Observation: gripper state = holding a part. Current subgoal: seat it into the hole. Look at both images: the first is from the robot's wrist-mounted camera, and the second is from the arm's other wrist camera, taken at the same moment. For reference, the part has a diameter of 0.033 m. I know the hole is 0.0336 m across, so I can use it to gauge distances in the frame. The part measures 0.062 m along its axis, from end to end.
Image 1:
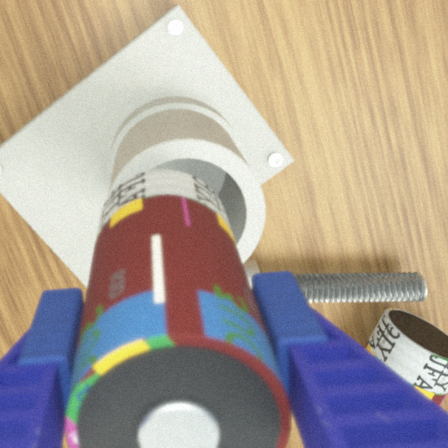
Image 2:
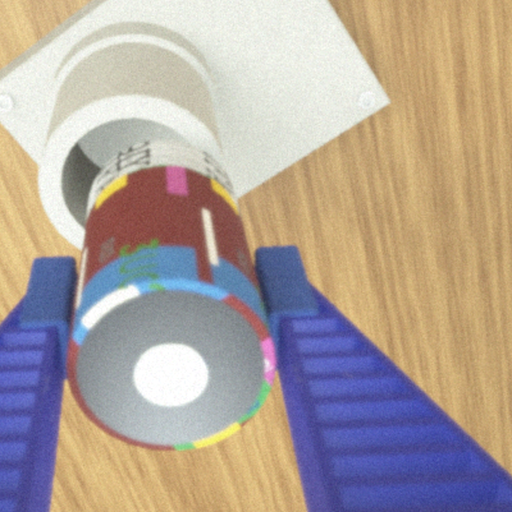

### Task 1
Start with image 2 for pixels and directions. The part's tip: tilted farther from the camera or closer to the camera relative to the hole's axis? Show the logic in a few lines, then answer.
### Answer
If it were straight, the part would be seen about 28° from end-on
It's seen about 25° from end-on
Its tail end leans 28 - 25 = 3° closer to the camera, so its tip points farther from the camera
=> farther
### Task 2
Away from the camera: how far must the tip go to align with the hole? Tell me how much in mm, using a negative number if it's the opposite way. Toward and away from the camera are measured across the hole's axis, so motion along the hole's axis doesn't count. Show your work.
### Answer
Image 2: tip at (162, 208), hole at (132, 184)
Image 1: tip at (162, 228), hole at (185, 216)
Let g be the gap along the axis, d the offset away from image 2's camera, and s the offset to the right in image 2
s ≈ 6.7 mm
In image 2 it looks 5.2 mm out along the axis: 0.45 g + 0.89 d - 0.04 s = 5.2
In image 1 it looks 2.0 mm out along the axis: 0.4 g - 0.9 d - 0.14 s = 2.0
Solving: g = 9.9 mm, d = 1.1 mm
=> -1.1
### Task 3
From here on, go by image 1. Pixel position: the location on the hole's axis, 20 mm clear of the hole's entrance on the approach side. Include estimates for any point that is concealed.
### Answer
(192, 250)
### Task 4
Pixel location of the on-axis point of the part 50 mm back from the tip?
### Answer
(174, 374)
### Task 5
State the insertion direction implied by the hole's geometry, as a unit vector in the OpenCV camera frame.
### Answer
[-0.01, -0.25, 0.97]
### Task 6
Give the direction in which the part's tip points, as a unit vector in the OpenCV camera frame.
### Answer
[-0.01, -0.31, 0.95]
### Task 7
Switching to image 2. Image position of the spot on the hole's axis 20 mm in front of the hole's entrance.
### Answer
(131, 227)
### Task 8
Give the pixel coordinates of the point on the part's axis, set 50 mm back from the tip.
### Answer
(168, 332)
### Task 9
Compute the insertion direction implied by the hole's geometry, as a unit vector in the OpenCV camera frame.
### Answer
[0.00, -0.50, 0.87]
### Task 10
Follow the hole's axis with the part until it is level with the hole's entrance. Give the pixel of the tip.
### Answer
(161, 188)
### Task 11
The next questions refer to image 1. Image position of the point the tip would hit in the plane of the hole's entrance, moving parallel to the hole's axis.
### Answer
(161, 213)
